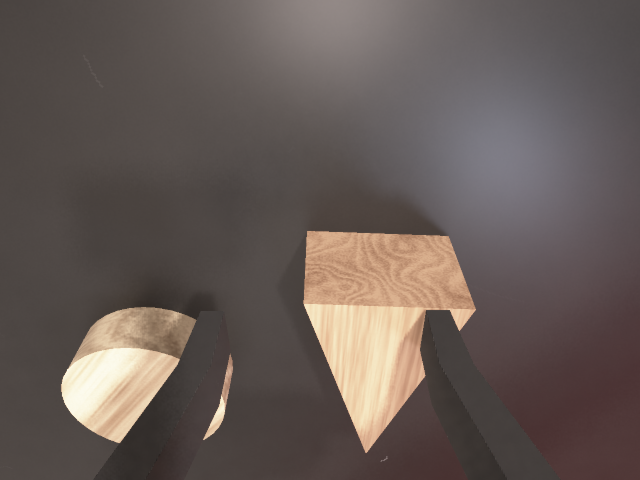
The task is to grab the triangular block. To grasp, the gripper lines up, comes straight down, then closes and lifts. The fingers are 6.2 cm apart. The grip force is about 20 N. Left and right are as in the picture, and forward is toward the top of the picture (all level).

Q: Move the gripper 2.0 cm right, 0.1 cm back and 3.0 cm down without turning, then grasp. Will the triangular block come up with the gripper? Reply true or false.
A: true

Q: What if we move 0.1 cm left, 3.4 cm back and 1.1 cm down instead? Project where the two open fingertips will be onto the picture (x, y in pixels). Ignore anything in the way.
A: (237, 374) and (403, 374)

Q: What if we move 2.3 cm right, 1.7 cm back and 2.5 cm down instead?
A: (302, 316) and (466, 315)

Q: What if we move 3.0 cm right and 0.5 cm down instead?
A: (322, 320) and (513, 319)

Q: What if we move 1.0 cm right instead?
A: (257, 331) and (453, 330)

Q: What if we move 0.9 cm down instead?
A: (233, 310) and (419, 310)

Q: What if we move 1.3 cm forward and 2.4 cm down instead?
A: (234, 252) and (415, 251)

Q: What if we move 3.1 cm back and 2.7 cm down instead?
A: (246, 337) and (401, 337)
